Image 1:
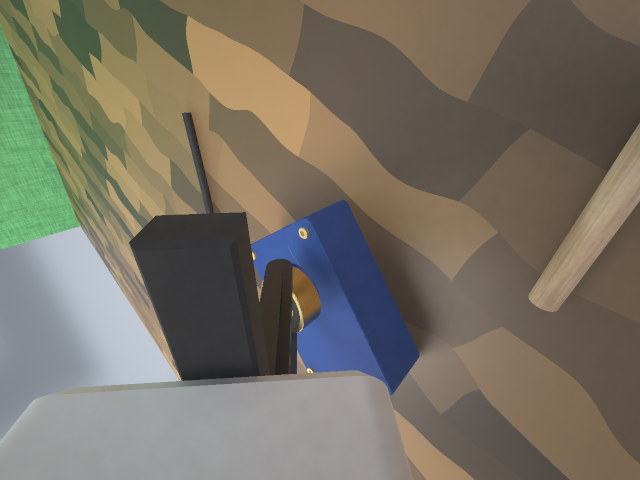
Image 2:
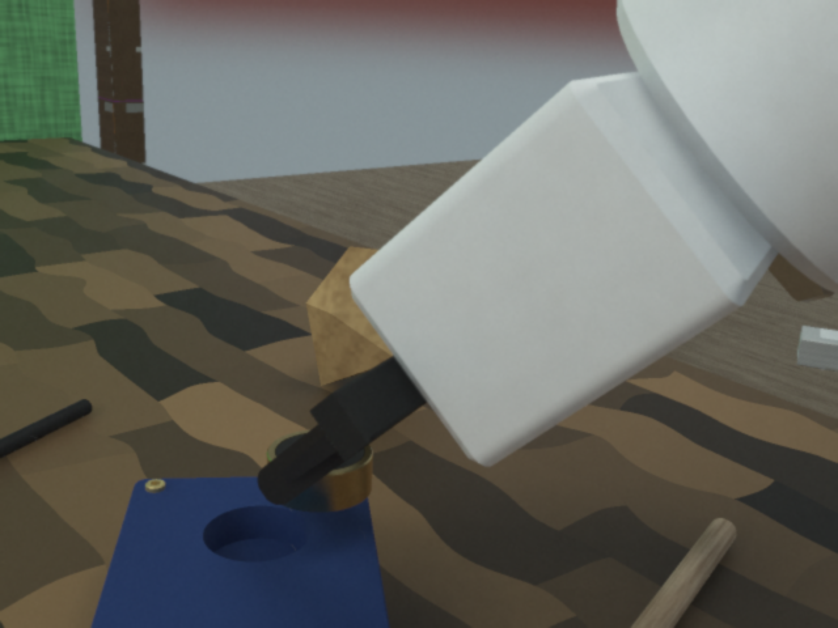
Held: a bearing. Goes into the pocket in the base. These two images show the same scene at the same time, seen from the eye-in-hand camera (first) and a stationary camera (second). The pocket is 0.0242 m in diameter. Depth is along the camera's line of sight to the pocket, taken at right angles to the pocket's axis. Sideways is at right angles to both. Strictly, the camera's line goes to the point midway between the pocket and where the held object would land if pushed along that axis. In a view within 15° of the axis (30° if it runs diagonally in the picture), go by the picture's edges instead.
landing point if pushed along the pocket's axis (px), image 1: (316, 280)
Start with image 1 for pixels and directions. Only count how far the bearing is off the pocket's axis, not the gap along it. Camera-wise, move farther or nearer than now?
Farther
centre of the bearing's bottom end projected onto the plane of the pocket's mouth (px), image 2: (318, 527)
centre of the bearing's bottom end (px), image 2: (319, 486)
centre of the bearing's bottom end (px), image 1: (298, 293)
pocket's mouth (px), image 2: (256, 532)
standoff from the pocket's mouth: 11 mm
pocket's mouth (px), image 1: (299, 287)
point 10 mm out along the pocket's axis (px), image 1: (283, 298)
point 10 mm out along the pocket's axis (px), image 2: (256, 493)
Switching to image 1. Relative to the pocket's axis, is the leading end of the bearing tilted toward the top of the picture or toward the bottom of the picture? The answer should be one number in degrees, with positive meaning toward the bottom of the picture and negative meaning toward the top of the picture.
1
